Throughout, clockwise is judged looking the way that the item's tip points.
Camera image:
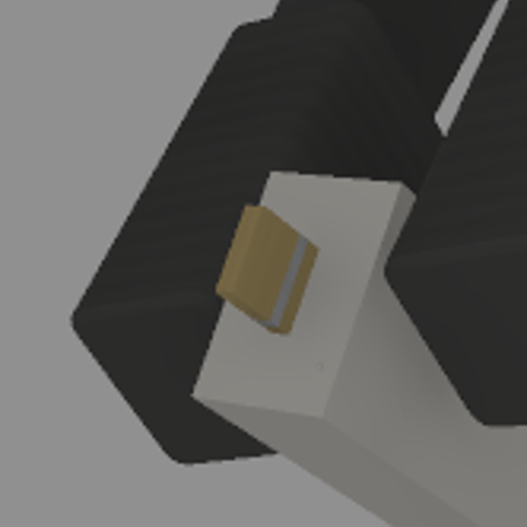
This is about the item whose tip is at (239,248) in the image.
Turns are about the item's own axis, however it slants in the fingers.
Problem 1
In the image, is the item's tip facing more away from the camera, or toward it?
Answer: toward
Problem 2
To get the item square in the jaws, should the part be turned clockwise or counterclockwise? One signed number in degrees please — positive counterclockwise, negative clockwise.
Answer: -13
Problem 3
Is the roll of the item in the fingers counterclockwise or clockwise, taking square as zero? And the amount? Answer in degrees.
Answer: counterclockwise, 13°
